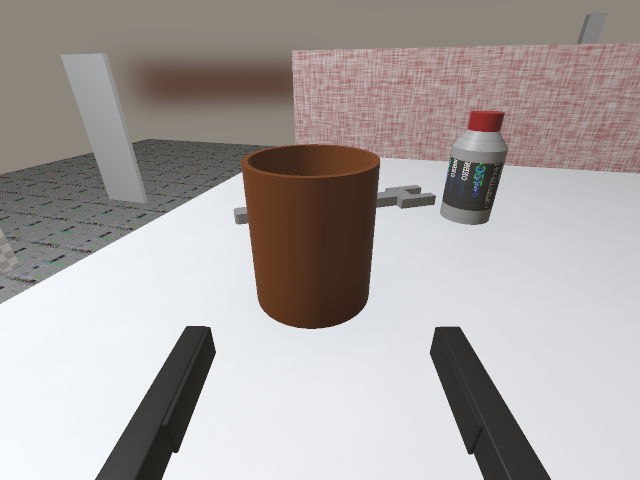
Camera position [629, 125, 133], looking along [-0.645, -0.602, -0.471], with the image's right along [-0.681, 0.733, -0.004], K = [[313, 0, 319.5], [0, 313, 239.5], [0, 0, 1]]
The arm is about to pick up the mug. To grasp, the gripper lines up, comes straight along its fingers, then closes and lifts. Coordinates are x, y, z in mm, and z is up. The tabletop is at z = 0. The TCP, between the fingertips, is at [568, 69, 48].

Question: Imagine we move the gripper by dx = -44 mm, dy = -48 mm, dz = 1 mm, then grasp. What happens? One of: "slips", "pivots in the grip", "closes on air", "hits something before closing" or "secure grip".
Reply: slips
